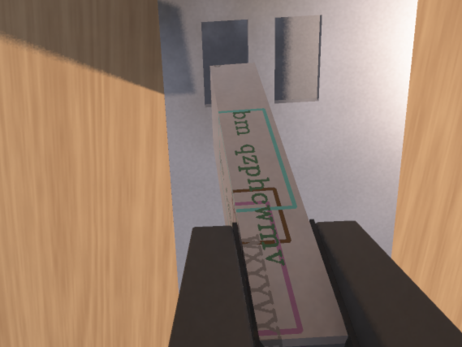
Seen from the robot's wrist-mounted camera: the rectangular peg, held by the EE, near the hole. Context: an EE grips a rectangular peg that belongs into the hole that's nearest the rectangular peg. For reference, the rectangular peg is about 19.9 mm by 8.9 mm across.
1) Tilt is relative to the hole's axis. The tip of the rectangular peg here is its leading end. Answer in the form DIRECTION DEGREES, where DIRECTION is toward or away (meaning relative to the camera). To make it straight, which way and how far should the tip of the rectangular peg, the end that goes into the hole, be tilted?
away 7
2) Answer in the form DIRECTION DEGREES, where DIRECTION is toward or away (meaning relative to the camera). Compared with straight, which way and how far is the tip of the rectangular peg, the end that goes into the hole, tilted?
toward 7
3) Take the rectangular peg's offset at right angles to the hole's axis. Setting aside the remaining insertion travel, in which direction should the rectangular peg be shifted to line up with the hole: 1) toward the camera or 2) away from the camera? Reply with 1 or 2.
1
